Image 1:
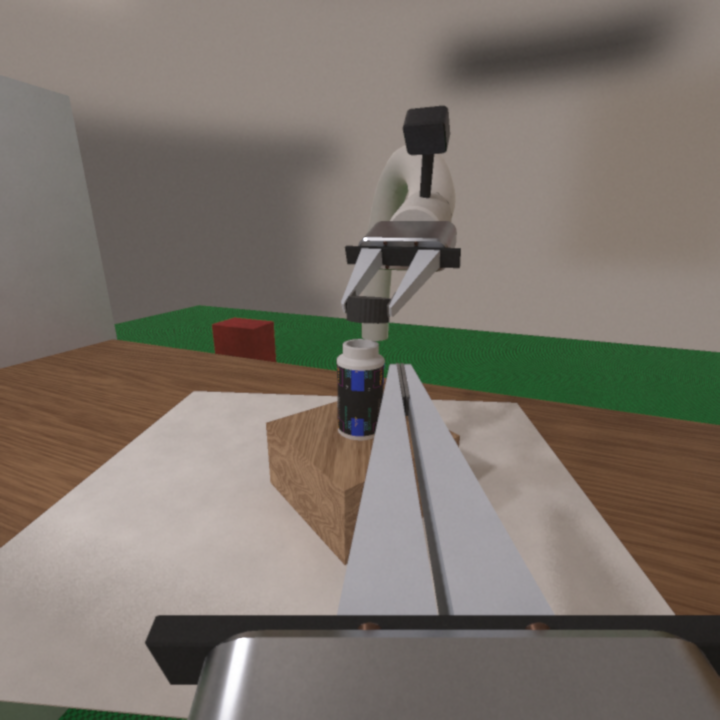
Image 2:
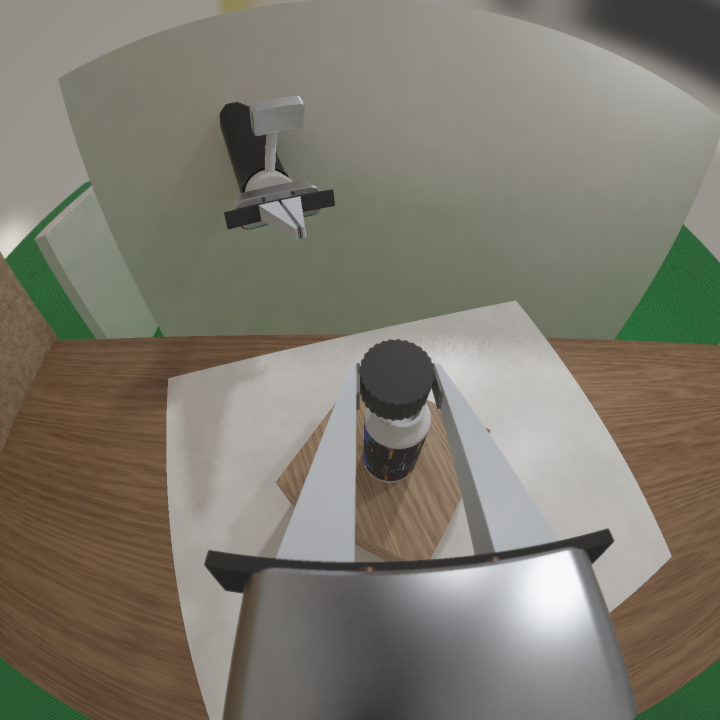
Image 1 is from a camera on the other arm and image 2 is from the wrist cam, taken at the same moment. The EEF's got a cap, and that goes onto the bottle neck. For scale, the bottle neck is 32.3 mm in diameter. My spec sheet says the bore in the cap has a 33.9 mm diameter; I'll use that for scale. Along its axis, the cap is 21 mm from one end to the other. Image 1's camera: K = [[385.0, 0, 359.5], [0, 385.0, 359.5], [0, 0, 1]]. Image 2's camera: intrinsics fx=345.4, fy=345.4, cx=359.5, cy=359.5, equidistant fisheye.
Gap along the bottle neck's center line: 21 mm
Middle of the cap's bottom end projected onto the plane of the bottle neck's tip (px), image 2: (391, 408)
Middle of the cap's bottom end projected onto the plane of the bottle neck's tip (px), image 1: (367, 343)
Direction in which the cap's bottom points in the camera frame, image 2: [0.01, 0.53, 0.85]
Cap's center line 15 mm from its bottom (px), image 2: (396, 375)
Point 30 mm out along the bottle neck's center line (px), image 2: (405, 375)
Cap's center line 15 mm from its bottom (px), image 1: (368, 303)
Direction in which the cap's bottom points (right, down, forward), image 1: [-0.05, 0.98, 0.22]
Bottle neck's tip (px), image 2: (400, 404)
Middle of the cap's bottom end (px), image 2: (394, 388)
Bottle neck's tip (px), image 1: (360, 343)
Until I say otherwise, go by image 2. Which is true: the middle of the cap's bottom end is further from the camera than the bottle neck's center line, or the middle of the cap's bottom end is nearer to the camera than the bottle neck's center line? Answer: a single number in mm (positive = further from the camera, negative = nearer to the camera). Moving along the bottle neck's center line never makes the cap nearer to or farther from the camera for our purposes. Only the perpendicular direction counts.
-3
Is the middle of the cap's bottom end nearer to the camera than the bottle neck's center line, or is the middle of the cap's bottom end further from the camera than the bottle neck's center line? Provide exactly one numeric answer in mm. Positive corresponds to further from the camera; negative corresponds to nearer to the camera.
-3
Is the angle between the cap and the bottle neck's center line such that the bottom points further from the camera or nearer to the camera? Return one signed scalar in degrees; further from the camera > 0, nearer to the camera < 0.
6
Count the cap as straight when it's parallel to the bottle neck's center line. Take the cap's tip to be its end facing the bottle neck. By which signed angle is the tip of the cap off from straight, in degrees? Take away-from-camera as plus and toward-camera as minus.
+6°
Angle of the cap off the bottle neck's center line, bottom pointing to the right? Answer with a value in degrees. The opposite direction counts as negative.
-1
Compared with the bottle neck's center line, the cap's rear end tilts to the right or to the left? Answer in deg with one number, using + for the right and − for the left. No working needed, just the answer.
1
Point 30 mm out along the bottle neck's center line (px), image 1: (361, 310)
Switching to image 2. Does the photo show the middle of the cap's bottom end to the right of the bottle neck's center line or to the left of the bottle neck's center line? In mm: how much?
5 mm left
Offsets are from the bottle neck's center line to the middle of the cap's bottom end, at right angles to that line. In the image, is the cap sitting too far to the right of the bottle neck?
No
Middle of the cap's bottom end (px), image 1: (367, 320)
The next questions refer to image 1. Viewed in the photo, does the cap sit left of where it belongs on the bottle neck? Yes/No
No
